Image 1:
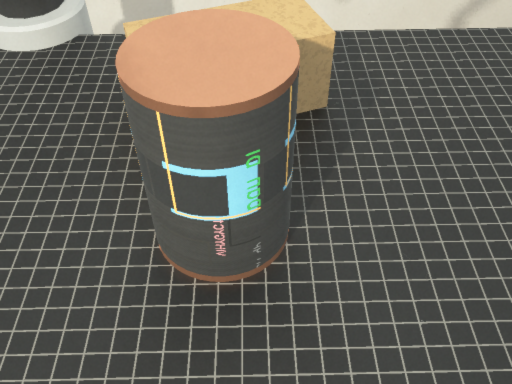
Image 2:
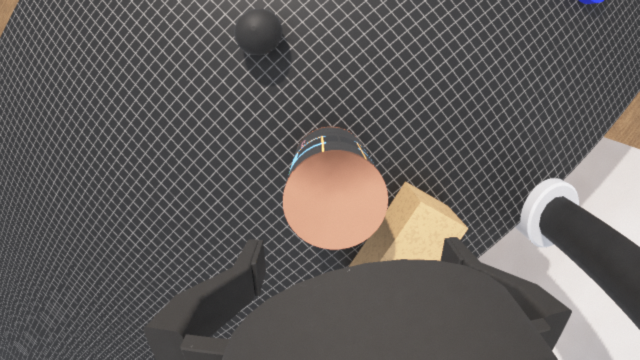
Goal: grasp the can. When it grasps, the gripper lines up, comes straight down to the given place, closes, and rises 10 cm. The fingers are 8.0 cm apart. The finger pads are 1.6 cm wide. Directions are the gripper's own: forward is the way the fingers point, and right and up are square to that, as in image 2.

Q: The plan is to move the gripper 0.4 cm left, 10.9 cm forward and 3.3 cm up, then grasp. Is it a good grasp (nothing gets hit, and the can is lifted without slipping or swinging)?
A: No.

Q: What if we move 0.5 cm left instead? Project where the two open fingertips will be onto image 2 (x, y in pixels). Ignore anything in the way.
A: [253, 255] and [431, 253]

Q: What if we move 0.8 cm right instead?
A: [282, 256] and [456, 252]

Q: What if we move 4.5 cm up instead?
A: [258, 155] and [455, 156]

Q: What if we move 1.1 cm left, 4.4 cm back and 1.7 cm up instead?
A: [206, 281] and [464, 278]

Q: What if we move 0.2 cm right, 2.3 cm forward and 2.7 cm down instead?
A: [278, 276] and [423, 273]

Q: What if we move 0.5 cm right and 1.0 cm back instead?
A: [272, 268] and [458, 264]

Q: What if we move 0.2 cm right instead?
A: [268, 255] and [444, 252]

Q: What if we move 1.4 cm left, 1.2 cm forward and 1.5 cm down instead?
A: [244, 267] and [403, 267]
